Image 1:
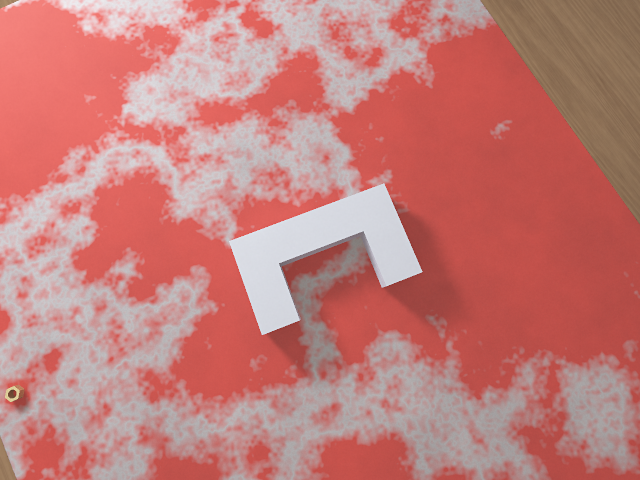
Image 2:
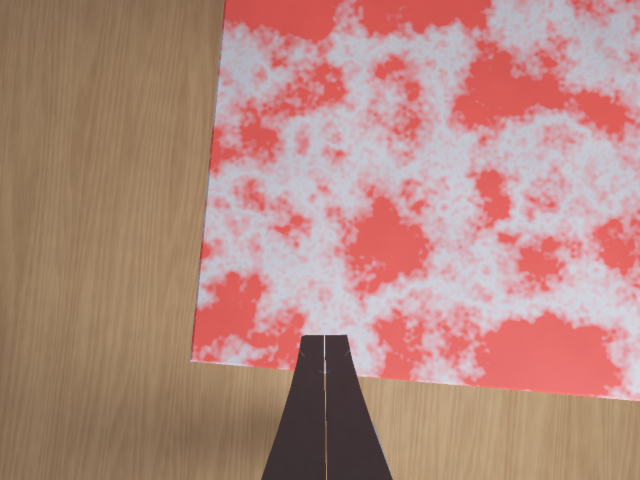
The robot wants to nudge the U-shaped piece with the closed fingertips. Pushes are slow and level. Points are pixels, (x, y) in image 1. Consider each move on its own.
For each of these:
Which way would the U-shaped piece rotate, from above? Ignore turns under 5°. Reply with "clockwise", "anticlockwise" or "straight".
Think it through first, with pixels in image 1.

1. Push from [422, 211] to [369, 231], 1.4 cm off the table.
Center of mass: [321, 249]
Looking along the push, its line passes 0.1 cm left of the center of mass.
That leaves almost no lever to turn it.
Answer: straight

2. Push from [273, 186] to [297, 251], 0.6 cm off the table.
Center of mass: [321, 249]
Looking along the push, its line passes 1.7 cm right of the center of mass.
Pushing on the right turns it counterclockwise.
Answer: anticlockwise
